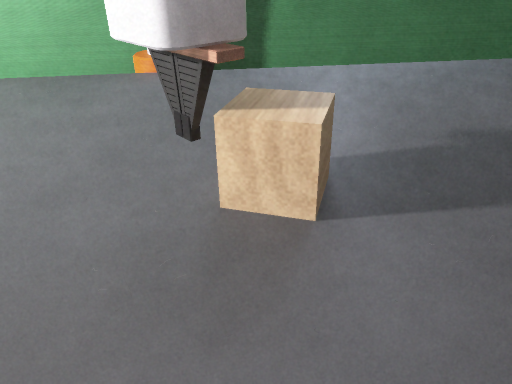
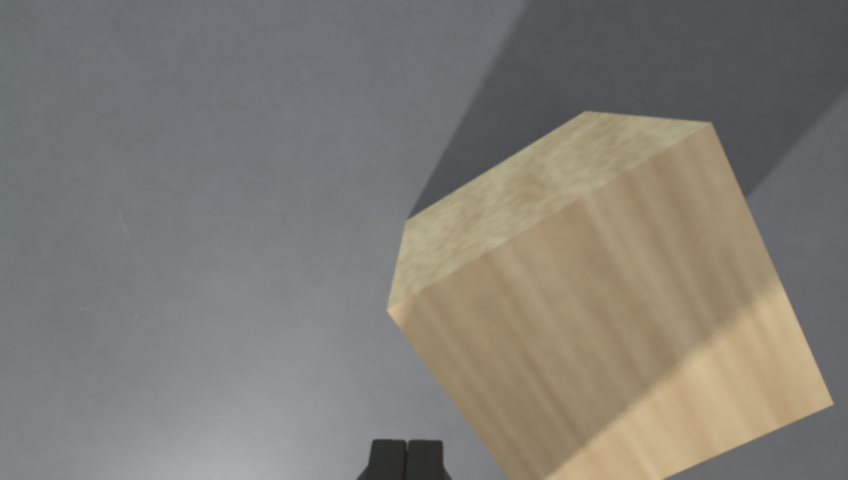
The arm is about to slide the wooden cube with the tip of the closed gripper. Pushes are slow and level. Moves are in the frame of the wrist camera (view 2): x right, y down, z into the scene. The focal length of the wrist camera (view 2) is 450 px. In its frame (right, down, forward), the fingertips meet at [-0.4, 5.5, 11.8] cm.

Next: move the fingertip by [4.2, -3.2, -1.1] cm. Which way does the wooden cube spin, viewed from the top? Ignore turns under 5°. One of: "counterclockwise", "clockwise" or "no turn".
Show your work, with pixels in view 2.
The push goes from [407, 450] to [580, 336].
In view 2, it goes mostly right.
The center of mass is at [568, 290]. Projected to the push's height, it's at [579, 306].
The push's line passes below the center of mass.
Pushing right, below the center of mass, turns it counterclockwise.
Answer: counterclockwise

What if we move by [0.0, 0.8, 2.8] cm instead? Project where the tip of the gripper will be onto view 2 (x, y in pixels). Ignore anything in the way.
[410, 433]
